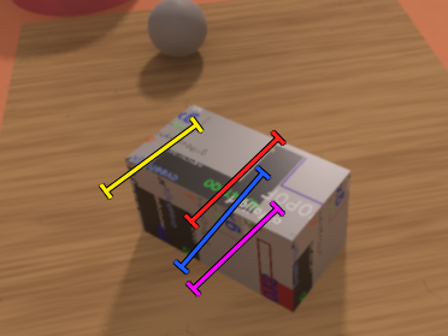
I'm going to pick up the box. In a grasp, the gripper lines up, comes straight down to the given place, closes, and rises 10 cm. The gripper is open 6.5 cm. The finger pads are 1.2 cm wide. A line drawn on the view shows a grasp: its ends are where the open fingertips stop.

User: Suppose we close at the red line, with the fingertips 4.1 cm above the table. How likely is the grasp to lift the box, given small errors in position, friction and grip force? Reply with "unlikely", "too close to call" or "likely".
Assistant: likely
